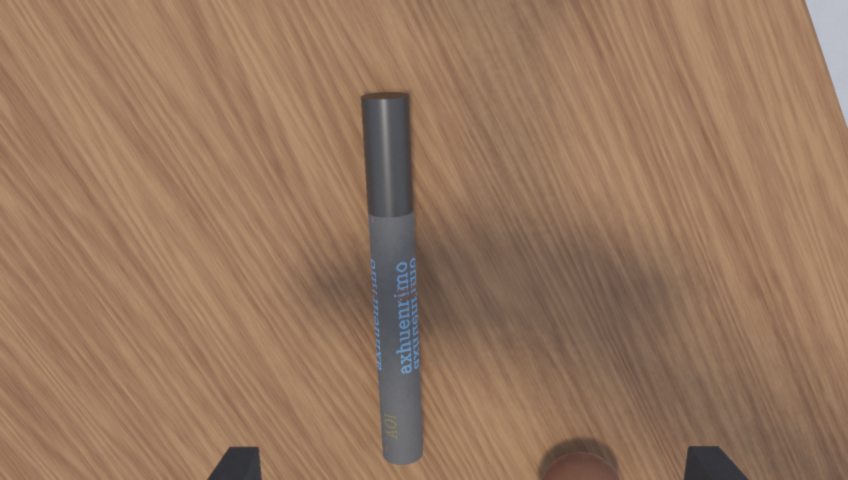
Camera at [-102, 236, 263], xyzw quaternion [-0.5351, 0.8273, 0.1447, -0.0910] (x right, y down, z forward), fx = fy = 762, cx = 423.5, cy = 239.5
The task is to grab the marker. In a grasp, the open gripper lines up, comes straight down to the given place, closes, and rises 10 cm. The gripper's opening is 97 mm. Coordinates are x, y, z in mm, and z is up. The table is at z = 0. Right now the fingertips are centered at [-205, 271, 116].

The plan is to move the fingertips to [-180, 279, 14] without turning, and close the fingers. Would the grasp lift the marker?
No
